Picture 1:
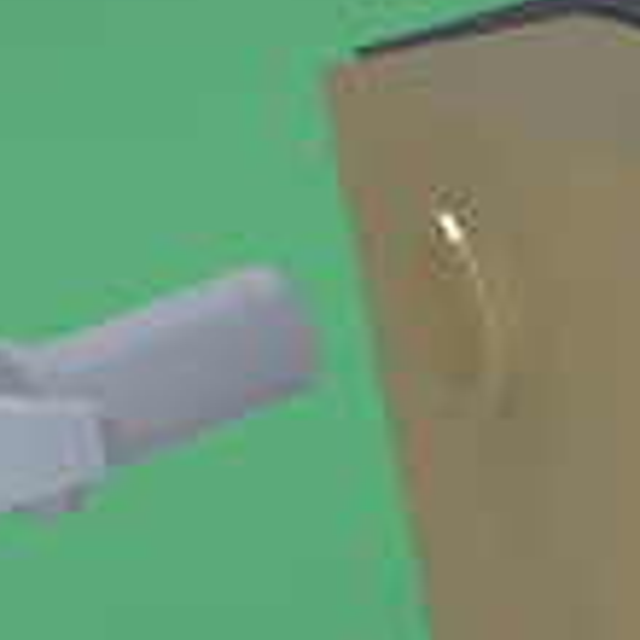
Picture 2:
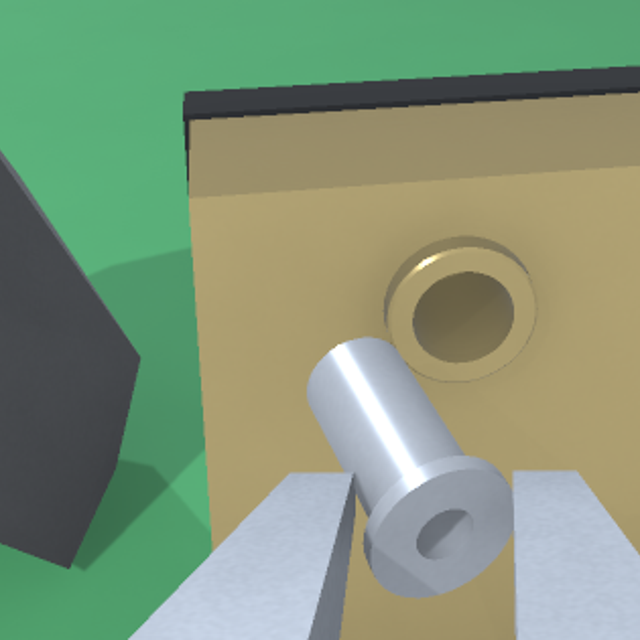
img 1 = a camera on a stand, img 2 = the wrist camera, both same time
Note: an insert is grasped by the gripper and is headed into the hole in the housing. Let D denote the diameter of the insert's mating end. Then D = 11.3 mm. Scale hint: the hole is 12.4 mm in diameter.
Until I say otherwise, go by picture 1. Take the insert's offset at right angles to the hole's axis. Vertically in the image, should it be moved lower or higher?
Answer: Lower
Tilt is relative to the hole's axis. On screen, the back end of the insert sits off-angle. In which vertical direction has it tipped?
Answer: Down
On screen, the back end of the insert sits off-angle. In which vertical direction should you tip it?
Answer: Up
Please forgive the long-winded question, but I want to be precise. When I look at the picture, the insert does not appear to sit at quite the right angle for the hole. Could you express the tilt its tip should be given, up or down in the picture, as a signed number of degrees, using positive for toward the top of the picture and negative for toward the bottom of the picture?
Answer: -8°
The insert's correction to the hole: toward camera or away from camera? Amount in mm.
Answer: Toward camera, 13.9 mm.
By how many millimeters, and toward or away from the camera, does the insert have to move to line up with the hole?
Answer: 13.9 mm toward the camera.
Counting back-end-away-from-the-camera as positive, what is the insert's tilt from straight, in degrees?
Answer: -12 degrees
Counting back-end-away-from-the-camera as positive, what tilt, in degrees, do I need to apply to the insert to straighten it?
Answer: 12 degrees
